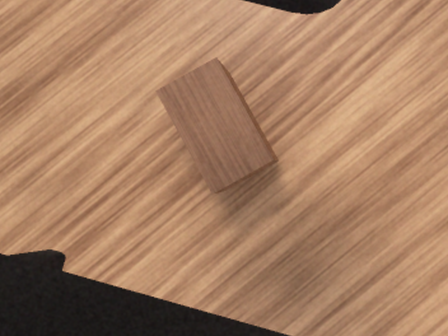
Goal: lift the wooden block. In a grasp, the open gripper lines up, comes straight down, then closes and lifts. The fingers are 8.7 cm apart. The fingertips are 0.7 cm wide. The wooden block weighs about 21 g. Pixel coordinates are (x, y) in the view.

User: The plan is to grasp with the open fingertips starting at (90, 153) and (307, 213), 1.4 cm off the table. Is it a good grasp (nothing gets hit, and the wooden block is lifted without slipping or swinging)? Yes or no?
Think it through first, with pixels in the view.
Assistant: Way in: clear.
The fingers overlap it by 2.0 cm from their tips.
They meet a corner or a slope.
That's too steep for friction to hold.
Answer: No
